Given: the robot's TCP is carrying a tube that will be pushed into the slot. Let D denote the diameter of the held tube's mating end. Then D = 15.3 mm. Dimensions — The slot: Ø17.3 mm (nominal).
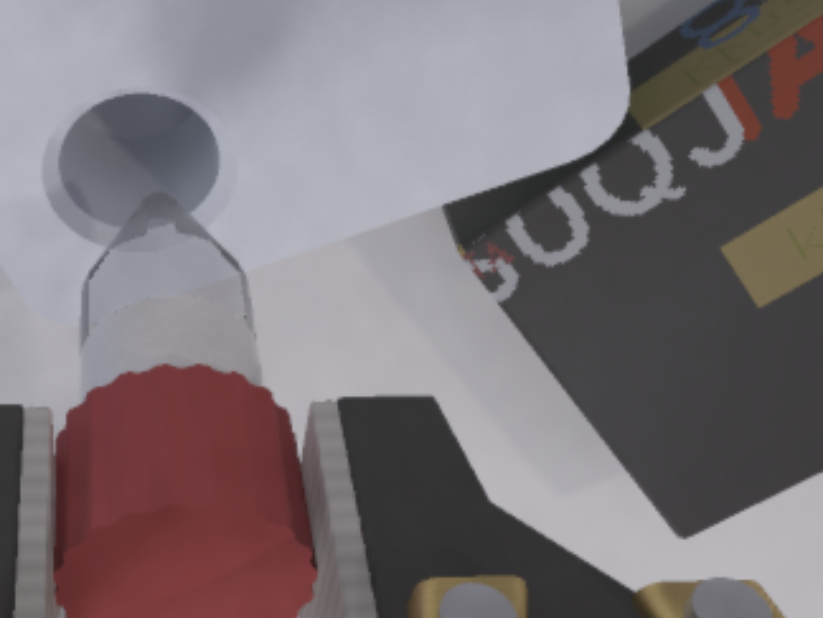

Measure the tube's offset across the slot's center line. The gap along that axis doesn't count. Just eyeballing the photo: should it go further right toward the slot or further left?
It should go further left.
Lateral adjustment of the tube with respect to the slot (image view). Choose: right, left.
Left
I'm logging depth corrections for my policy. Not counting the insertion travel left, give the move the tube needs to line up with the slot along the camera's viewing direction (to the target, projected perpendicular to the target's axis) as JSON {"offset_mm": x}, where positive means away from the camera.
{"offset_mm": 3}
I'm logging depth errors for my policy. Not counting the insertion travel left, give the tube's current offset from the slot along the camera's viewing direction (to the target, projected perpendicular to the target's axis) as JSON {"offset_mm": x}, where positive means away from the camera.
{"offset_mm": -3}
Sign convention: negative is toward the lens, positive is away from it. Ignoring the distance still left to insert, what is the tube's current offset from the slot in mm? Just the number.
-3
